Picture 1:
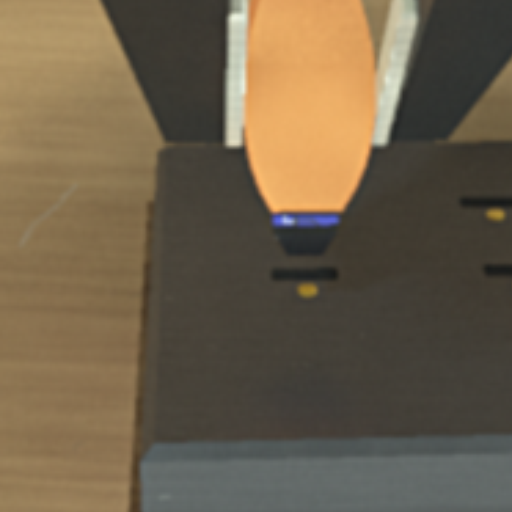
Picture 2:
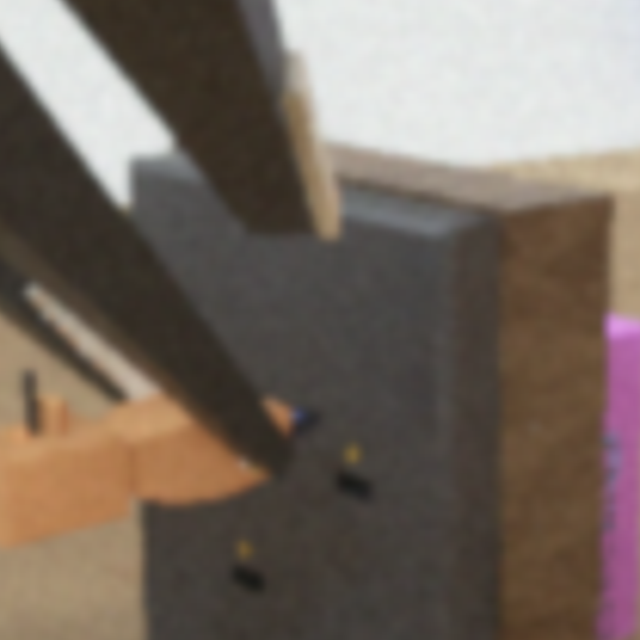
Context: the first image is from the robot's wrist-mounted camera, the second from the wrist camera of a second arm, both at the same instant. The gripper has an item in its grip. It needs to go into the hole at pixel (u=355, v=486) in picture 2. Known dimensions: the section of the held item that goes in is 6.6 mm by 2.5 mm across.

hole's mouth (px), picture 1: [304, 274]
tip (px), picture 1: [304, 253]
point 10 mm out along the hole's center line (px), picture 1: [305, 191]
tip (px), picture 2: [310, 415]
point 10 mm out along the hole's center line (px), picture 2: [294, 503]
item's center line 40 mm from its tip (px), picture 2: [29, 480]
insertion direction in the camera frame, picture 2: [0.68, -0.18, 0.71]
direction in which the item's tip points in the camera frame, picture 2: [0.68, -0.17, 0.71]
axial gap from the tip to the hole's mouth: 8 mm
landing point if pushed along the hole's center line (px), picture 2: [358, 404]
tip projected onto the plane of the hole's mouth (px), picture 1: [304, 320]
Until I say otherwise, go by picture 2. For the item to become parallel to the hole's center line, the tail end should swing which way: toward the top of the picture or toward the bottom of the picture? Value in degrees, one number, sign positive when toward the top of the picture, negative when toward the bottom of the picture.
0
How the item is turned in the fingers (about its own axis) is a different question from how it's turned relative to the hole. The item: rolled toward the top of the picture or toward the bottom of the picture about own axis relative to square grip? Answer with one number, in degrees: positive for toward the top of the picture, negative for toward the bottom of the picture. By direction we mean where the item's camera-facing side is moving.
0
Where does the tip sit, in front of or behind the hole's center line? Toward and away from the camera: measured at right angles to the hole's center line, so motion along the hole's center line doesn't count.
in front
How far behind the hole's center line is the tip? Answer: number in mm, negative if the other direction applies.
-5
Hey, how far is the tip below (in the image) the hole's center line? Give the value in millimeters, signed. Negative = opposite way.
-10
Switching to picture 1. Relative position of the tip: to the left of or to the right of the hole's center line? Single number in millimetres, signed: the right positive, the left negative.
0
